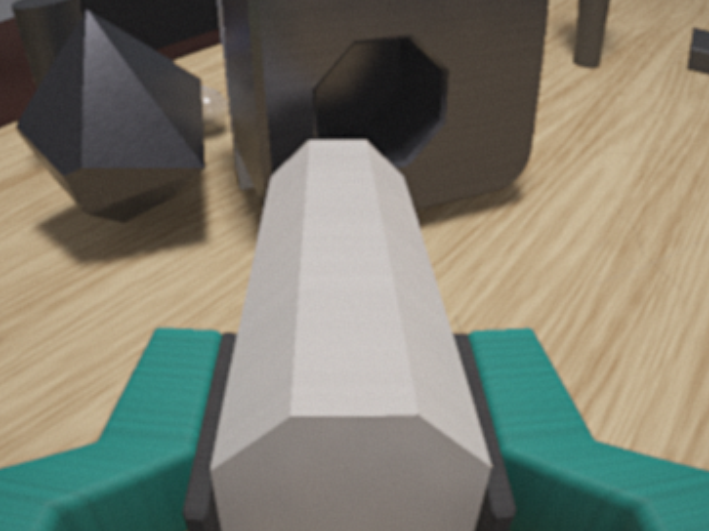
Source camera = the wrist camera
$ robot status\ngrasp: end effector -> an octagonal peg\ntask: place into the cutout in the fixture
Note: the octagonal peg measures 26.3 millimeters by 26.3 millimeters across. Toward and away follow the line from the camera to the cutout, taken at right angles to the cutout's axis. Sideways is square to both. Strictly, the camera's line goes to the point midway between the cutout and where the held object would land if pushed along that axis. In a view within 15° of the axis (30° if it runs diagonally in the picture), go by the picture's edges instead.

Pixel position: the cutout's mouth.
(383, 107)
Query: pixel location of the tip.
(337, 202)
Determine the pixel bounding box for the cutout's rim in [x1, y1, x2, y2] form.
[317, 39, 444, 170]
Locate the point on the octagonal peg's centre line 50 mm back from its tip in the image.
(344, 356)
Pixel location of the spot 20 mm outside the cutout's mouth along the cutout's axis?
(424, 147)
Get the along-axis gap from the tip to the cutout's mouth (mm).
14.0 mm
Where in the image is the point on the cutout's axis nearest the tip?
(411, 134)
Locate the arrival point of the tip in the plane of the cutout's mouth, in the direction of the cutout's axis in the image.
(315, 169)
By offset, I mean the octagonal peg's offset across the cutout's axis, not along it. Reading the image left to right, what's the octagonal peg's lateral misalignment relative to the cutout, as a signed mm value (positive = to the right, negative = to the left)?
-20.3 mm
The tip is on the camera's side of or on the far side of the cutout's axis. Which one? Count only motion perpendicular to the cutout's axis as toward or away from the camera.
Far side
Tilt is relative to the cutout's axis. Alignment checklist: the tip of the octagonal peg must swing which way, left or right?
left
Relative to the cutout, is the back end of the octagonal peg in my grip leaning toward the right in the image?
No
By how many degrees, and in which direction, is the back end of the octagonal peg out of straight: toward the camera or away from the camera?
18°, toward the camera
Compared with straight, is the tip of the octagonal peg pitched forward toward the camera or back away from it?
The tip is pitched back away from the camera.
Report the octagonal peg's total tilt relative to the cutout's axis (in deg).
21°
